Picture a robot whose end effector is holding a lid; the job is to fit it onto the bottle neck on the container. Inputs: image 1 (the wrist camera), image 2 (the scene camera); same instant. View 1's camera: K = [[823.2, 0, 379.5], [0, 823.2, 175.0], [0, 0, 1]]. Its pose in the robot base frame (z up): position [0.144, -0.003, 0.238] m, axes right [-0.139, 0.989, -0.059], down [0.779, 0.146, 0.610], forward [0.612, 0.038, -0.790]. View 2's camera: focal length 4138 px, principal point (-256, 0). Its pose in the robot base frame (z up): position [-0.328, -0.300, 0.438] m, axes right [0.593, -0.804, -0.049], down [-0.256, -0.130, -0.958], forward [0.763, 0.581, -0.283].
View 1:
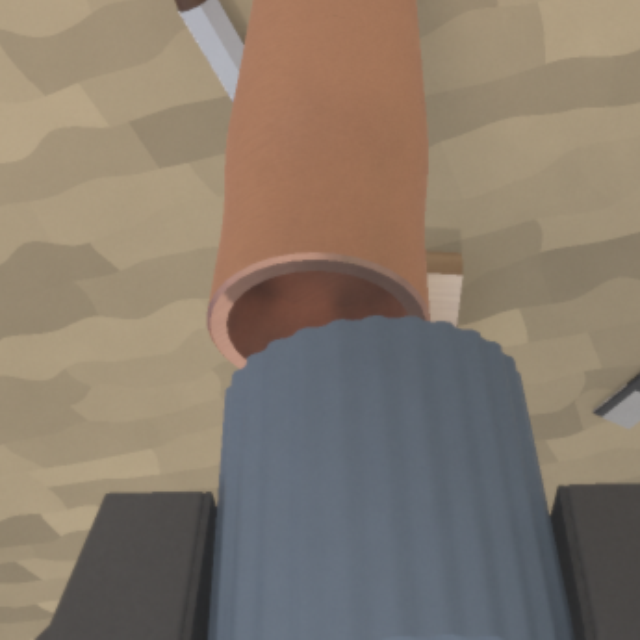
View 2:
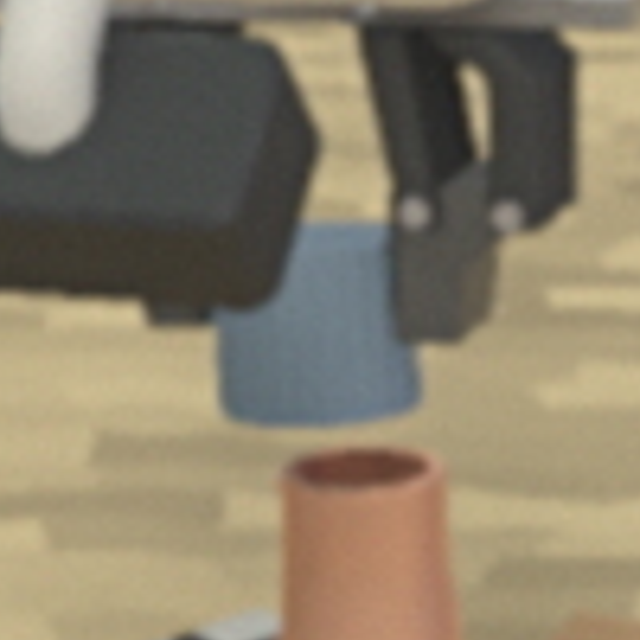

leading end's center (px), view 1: (374, 399)
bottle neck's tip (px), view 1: (319, 331)
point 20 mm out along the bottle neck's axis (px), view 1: (310, 492)
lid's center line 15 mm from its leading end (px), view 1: (383, 538)
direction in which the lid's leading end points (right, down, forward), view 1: [-0.07, -0.72, 0.69]
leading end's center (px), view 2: (321, 407)
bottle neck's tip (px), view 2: (362, 467)
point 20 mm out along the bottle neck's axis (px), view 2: (356, 347)
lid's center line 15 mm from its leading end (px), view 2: (314, 316)
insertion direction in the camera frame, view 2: [0.07, 0.98, 0.17]
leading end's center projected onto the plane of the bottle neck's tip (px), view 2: (323, 464)
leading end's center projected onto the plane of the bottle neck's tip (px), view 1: (373, 329)
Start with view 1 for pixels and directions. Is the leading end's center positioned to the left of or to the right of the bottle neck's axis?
right
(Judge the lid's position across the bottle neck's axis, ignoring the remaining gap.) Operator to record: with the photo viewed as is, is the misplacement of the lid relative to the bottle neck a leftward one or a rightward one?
Rightward
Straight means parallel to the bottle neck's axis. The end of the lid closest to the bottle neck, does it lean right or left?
It leans left.
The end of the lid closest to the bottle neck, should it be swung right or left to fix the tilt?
It should be swung right.
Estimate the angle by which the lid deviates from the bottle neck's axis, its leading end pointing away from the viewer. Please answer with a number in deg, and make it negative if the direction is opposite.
-3
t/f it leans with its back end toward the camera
false
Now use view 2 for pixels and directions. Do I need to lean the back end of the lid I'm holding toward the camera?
Yes.
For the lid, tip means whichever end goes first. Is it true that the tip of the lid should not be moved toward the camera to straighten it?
Yes
